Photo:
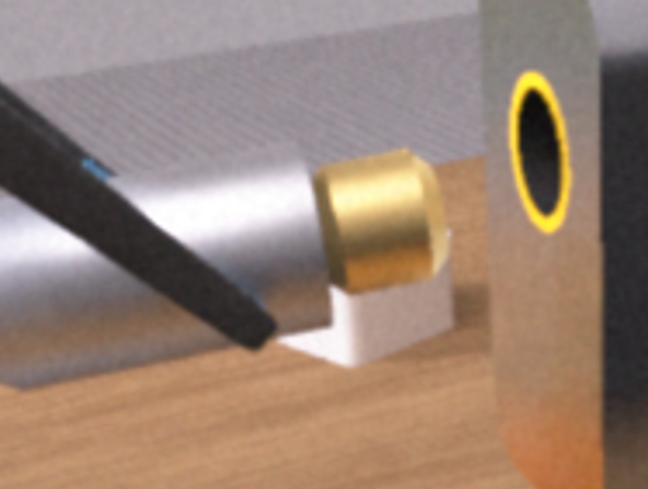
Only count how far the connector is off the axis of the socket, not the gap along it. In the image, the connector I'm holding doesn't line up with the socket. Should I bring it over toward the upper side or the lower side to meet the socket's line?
upper

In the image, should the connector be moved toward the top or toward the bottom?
Top

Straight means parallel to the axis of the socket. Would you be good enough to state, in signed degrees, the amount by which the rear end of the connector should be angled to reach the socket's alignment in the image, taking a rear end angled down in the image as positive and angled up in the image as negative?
-3°

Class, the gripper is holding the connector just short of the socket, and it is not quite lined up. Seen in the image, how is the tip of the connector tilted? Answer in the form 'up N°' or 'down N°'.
up 3°

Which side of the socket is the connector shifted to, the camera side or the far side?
The camera side, 3.7 mm.

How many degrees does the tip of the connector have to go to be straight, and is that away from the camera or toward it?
9°, away from the camera

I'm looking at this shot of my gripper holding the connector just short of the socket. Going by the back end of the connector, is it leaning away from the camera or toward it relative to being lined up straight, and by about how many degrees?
Away from the camera, 9°

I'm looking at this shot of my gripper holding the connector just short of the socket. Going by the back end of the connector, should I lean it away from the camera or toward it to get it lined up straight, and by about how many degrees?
Toward the camera, 9°
